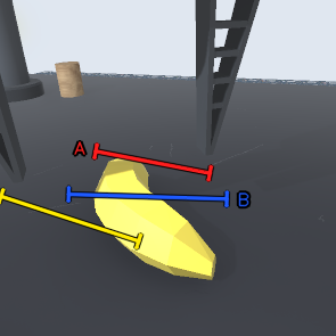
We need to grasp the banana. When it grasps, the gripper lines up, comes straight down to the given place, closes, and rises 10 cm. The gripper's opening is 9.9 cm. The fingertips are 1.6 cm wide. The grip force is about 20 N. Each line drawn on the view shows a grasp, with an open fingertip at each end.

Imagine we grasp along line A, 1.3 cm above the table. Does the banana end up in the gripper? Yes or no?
No
